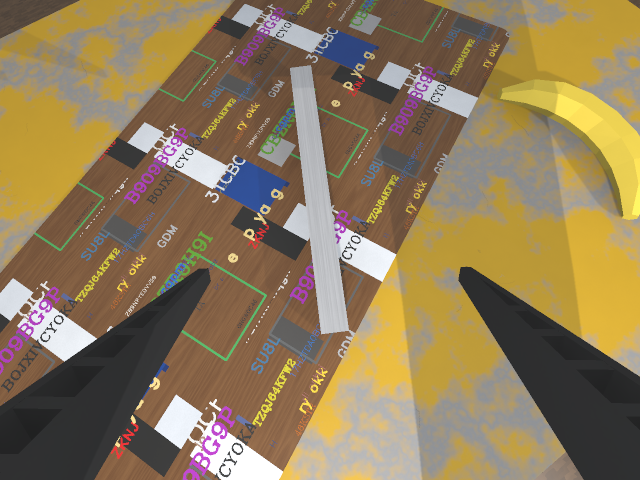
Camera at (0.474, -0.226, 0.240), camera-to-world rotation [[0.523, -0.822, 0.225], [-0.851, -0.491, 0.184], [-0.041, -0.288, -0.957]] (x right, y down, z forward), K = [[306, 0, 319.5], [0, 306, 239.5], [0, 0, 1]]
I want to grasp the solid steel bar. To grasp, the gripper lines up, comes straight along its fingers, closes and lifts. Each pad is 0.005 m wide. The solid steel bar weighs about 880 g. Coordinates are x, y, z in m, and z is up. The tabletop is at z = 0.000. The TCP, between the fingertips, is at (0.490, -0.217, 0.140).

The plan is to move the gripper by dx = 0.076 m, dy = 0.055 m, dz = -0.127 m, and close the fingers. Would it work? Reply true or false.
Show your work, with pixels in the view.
Open fingertips: (272, 190) and (373, 188)
Their height above the table: 0.013 m
Way in: clear.
The fingers overlap it by 0.019 m from their tips.
Width at the pads: 0.021 m
Once gripped, the pads press on it about 10° from head-on.
Weight: about 880 g
Center of mass: (316, 188)
The pads can hold that.
Answer: true

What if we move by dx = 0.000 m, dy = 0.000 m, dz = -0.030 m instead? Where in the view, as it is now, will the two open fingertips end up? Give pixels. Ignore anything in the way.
(236, 287) and (431, 286)

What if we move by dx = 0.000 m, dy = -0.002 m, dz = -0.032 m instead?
(240, 289) and (433, 289)

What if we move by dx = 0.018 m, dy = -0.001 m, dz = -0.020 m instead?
(255, 248) and (459, 246)

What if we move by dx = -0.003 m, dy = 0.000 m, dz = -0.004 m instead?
(208, 284) and (449, 283)

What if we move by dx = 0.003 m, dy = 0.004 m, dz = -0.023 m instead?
(227, 274) and (430, 273)

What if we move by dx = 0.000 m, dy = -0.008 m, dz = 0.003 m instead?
(226, 286) and (489, 285)

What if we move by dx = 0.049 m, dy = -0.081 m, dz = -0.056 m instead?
(440, 295) and (611, 295)

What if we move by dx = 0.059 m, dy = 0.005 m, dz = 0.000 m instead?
(293, 137) and (513, 132)
